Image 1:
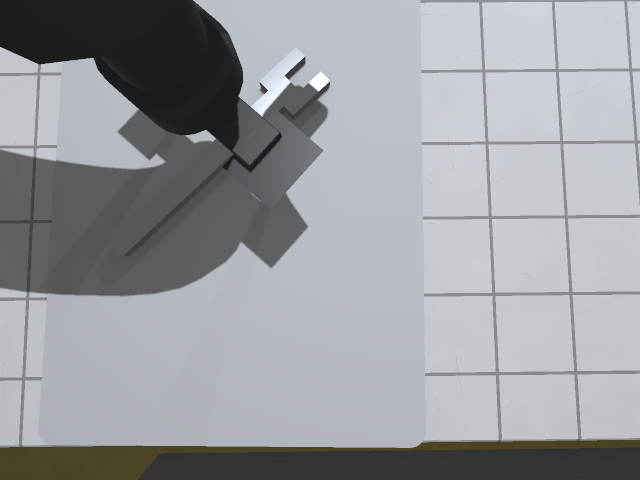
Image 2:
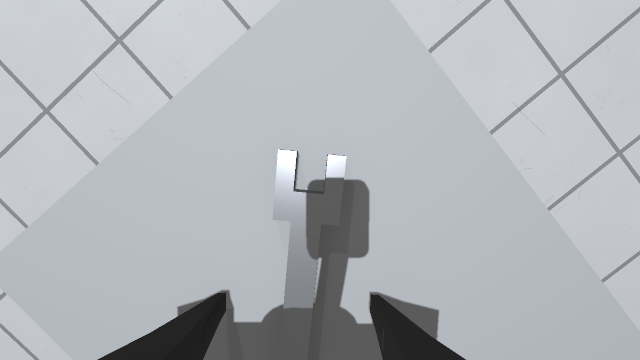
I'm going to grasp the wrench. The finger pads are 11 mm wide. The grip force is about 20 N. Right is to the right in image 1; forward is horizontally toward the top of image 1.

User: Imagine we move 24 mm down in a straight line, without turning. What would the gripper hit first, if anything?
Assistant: The table
